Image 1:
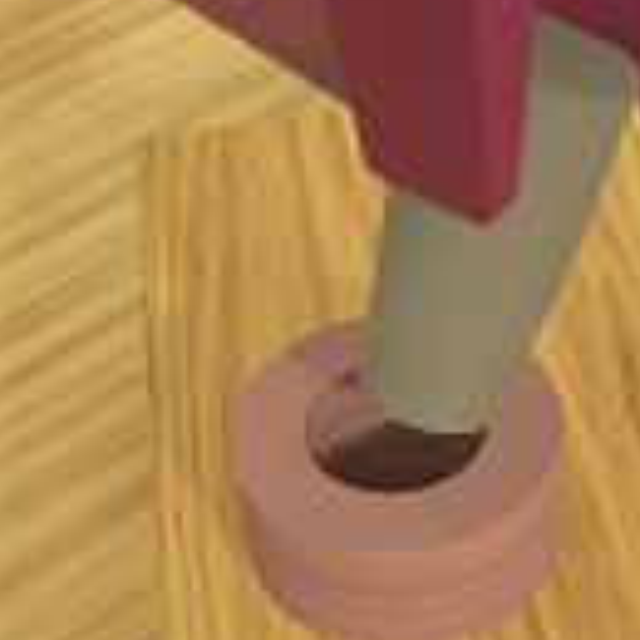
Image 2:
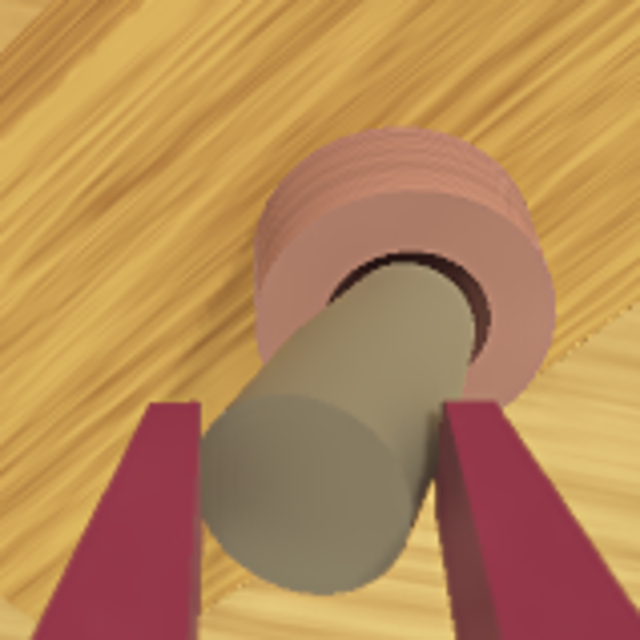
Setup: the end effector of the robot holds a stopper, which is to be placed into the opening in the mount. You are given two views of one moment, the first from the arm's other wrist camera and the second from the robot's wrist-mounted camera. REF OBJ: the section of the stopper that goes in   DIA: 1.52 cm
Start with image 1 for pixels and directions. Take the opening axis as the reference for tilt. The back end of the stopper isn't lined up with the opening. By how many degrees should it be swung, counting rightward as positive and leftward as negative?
-19°

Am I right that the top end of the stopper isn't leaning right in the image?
No

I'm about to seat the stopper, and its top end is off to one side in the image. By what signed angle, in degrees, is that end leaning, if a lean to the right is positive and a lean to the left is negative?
19°

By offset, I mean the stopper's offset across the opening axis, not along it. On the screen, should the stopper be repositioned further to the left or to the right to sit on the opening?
It should be repositioned further to the left.

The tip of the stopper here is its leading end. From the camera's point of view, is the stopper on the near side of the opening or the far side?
The near side.

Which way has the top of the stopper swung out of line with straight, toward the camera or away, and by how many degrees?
Away from the camera, 11°
